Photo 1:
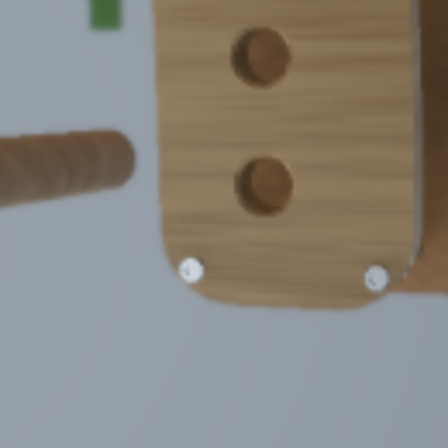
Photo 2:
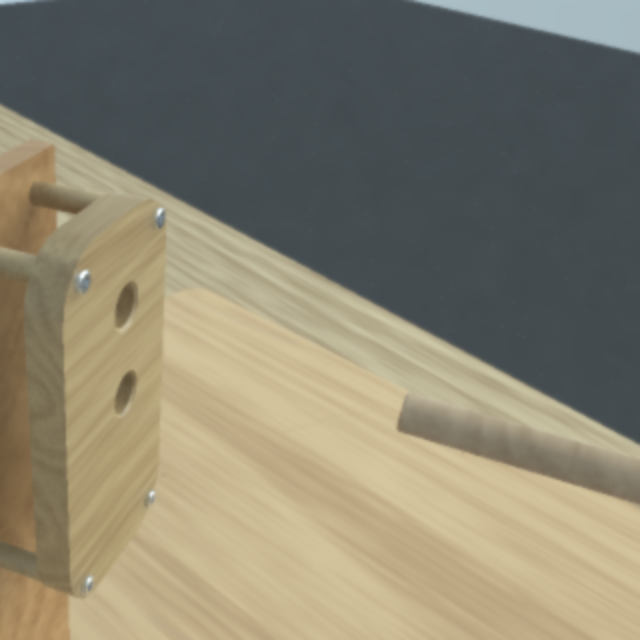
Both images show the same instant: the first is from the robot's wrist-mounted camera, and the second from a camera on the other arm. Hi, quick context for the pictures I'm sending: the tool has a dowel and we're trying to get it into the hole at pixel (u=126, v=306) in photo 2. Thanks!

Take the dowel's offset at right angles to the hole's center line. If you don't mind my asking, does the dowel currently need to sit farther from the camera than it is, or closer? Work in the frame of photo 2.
closer
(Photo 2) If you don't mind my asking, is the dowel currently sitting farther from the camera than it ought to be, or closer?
farther
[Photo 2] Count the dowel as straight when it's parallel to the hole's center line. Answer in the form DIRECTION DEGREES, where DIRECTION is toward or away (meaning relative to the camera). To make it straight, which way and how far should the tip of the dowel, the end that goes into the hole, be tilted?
away 3
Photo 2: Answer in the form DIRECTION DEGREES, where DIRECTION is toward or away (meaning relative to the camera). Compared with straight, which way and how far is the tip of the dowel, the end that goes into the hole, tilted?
toward 3
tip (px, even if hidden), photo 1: [110, 159]
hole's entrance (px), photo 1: [264, 185]
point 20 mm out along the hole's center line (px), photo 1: [224, 203]
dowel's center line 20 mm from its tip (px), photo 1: [31, 168]
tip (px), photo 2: [401, 411]
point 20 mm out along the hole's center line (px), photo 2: [227, 331]
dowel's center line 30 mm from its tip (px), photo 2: [580, 464]
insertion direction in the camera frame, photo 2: [-0.92, -0.23, 0.33]
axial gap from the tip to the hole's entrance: 52 mm
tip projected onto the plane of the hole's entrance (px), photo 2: [134, 341]
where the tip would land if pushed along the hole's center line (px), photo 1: [240, 123]
